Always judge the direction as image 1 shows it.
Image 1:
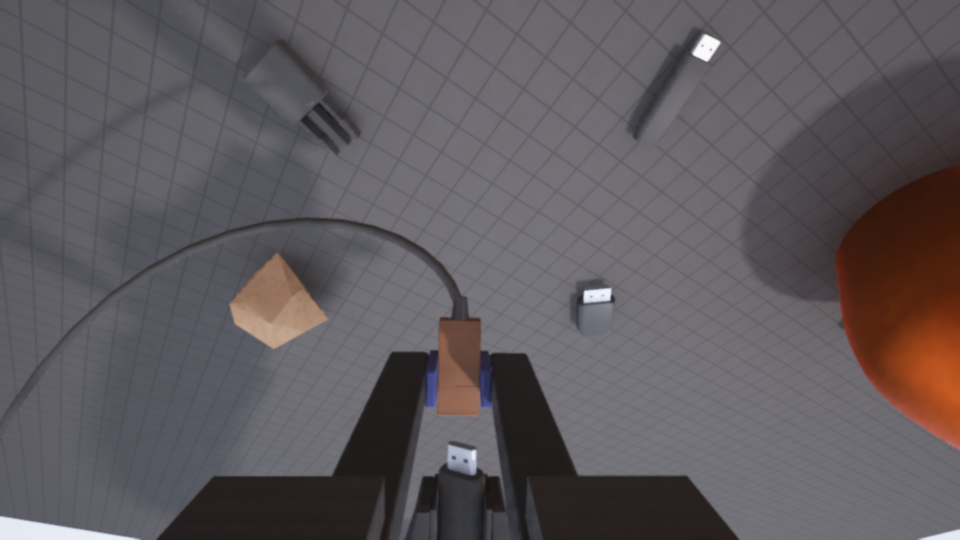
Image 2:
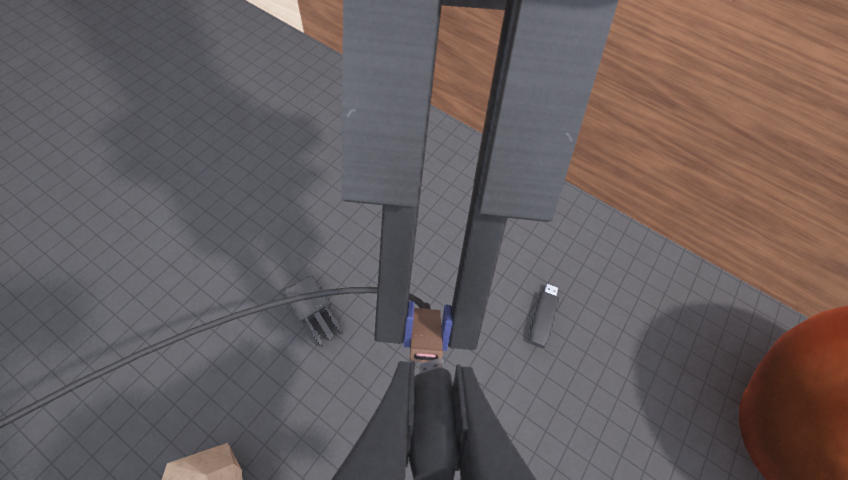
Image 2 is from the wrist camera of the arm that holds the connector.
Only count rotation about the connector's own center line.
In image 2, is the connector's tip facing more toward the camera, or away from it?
Away

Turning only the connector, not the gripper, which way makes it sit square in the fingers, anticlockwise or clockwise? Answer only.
Anticlockwise
